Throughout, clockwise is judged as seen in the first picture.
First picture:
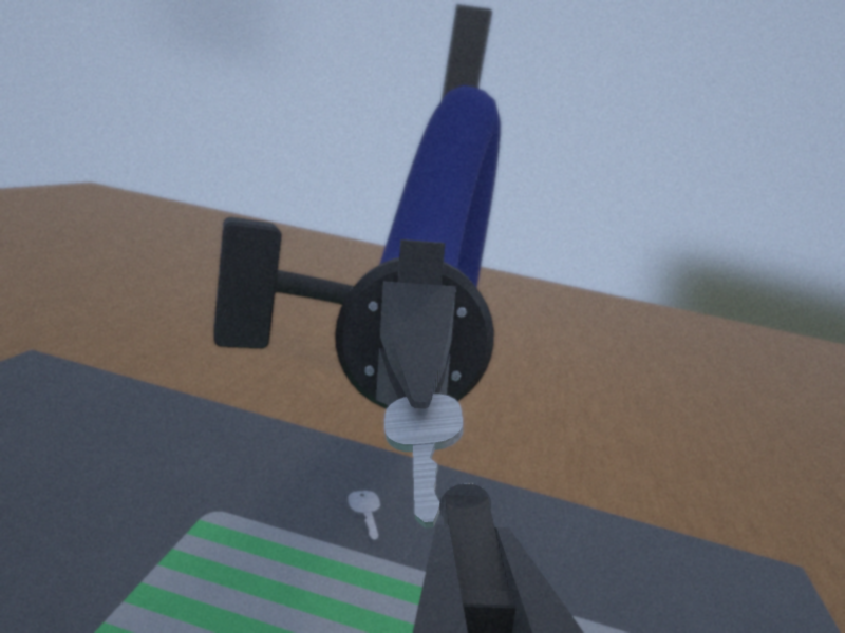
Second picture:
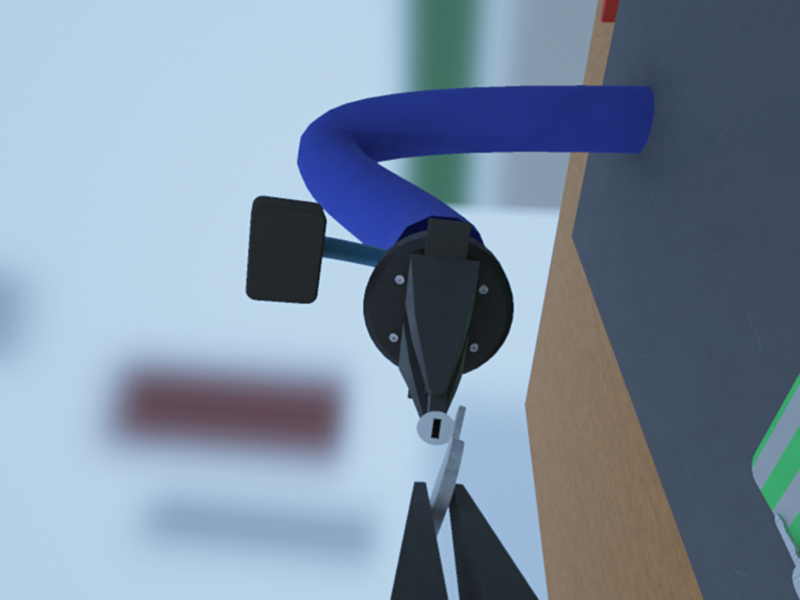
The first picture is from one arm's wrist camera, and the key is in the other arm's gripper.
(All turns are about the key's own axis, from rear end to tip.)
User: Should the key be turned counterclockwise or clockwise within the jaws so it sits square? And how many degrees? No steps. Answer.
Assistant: clockwise, 10 degrees

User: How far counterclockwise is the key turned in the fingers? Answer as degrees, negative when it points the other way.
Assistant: 10
